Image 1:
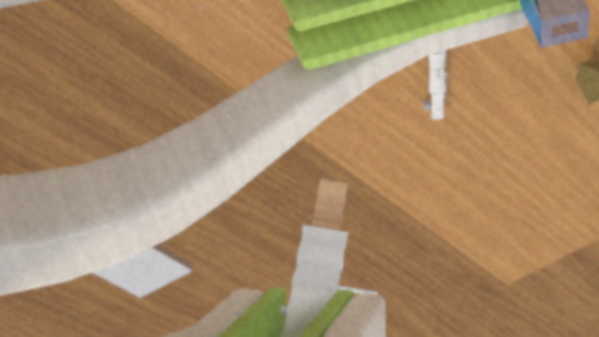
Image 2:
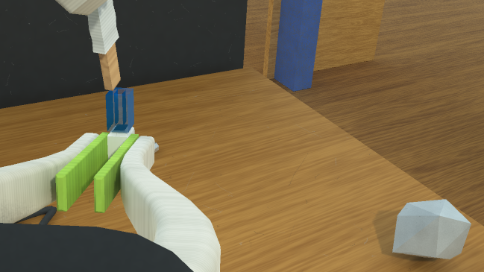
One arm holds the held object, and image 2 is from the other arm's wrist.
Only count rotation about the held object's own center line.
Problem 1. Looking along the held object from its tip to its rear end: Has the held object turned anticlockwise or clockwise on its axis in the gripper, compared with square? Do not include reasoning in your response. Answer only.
anticlockwise

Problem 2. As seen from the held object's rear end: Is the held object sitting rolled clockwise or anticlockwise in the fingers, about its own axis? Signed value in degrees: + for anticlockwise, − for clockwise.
-12

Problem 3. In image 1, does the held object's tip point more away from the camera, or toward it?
away

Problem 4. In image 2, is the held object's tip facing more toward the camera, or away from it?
away

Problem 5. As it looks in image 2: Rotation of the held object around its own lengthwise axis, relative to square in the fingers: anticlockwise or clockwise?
clockwise

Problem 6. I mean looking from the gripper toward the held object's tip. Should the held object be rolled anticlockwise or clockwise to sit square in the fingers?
anticlockwise
